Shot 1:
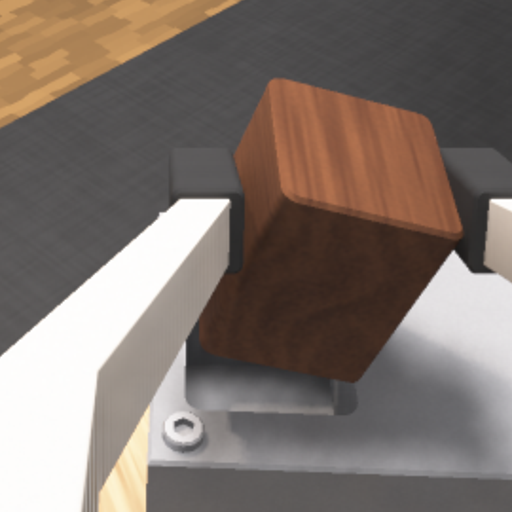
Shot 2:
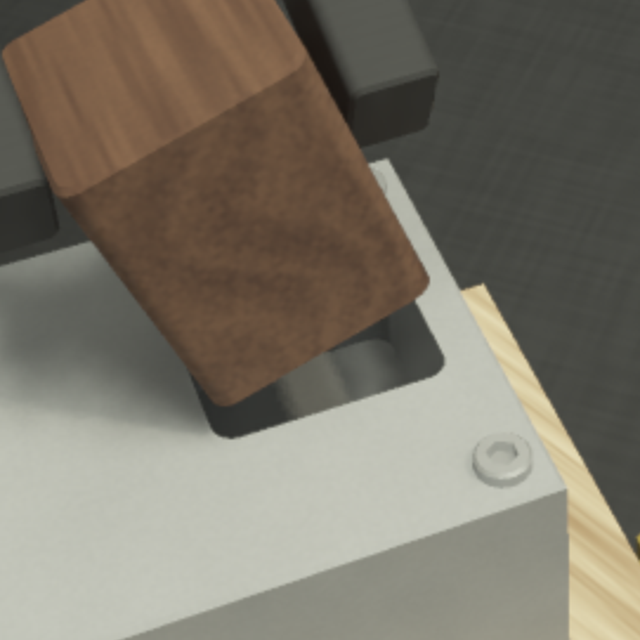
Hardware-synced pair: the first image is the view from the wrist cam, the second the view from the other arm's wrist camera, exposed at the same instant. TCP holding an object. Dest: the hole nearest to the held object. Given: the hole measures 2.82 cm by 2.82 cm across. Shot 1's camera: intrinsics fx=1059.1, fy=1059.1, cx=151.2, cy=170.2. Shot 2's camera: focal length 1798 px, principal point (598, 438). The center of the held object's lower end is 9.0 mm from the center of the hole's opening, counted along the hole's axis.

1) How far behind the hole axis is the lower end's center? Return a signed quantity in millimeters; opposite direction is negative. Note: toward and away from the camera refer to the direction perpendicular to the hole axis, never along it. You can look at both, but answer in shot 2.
-1.3
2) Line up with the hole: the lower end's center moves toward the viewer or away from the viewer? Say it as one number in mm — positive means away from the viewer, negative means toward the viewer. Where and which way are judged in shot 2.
1.3
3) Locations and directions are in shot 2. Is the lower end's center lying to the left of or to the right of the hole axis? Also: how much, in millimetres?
0.2 mm left
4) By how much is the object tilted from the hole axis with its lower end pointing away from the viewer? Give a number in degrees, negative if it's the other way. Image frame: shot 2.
0
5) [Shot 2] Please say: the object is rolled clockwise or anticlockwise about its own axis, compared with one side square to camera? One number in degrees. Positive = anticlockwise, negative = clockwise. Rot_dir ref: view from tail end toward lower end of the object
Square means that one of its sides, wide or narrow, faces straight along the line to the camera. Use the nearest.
-3
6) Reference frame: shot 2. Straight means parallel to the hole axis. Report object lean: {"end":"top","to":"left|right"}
{"end":"top","to":"left"}
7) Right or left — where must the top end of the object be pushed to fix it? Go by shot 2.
It must be pushed to the right.
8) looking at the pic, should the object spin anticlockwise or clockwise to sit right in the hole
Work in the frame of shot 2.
clockwise
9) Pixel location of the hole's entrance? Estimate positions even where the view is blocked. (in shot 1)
(267, 346)
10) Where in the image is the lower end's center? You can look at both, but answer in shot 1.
(274, 304)
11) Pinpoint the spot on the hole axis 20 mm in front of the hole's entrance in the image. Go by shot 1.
(278, 261)
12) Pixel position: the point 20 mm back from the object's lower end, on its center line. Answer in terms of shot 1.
(322, 223)
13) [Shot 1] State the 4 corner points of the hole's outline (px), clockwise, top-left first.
(186, 285), (341, 291), (359, 416), (184, 409)
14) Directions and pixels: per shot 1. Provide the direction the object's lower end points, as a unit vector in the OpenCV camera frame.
[-0.30, 0.71, 0.64]
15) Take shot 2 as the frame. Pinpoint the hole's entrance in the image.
(299, 325)
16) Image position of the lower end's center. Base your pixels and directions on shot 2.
(289, 278)
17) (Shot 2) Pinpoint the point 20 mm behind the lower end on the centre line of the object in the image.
(212, 159)
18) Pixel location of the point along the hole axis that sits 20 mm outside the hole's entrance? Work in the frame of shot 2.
(277, 199)
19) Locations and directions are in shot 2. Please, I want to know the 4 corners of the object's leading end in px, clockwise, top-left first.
(157, 268), (349, 158), (431, 290), (223, 410)
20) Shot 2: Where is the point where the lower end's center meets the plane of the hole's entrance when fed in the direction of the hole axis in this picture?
(299, 333)
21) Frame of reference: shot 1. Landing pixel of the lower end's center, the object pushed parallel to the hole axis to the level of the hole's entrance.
(269, 341)
